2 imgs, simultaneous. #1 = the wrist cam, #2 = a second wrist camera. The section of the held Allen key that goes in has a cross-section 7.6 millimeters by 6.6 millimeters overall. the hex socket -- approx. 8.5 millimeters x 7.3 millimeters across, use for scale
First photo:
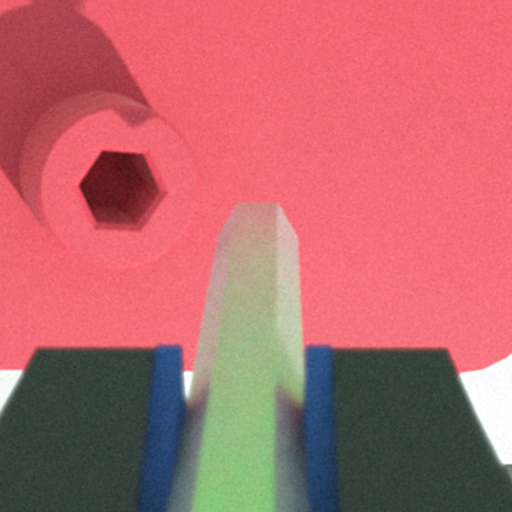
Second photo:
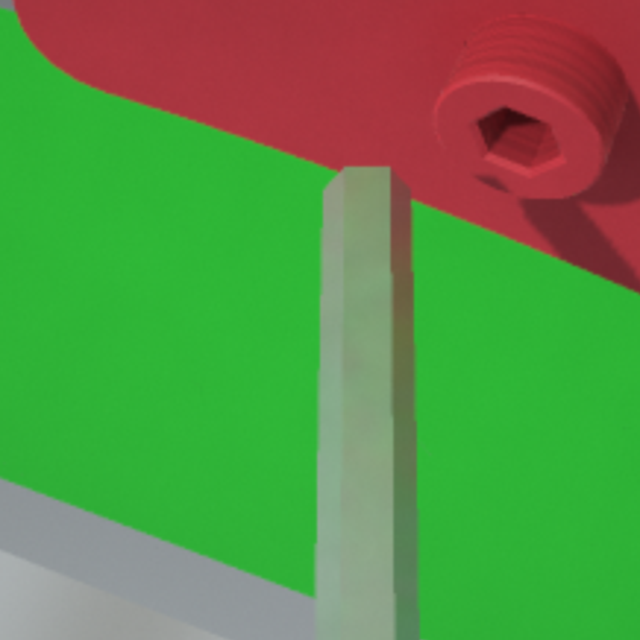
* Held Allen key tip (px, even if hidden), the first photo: [257, 235]
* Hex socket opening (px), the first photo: [121, 189]
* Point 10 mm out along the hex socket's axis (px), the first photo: [147, 210]
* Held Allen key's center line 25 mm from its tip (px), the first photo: [252, 312]
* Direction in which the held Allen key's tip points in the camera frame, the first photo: [-0.04, -0.35, 0.93]
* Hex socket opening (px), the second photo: [516, 142]
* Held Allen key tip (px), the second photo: [367, 186]
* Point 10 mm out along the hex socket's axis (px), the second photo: [483, 220]
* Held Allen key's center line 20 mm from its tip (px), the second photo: [367, 383]
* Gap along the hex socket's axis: 12.1 mm
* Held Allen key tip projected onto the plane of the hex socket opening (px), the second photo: [413, 93]
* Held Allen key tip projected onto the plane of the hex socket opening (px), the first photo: [218, 208]
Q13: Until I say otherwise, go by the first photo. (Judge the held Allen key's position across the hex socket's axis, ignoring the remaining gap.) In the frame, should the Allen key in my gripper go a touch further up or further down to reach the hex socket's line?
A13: up
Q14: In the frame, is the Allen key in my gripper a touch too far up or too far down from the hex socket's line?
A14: down
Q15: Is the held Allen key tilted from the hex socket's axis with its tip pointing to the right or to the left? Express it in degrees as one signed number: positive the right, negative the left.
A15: +21
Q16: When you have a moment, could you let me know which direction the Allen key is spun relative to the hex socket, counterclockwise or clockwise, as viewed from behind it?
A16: Counterclockwise
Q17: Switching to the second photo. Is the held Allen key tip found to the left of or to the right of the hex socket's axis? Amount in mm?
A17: 10.6 mm left
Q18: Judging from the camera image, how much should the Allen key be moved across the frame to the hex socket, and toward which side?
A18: 10.6 mm toward the right
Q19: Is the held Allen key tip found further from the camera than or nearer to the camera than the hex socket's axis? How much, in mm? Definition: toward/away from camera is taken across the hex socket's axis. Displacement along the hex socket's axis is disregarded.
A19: 0.5 mm nearer
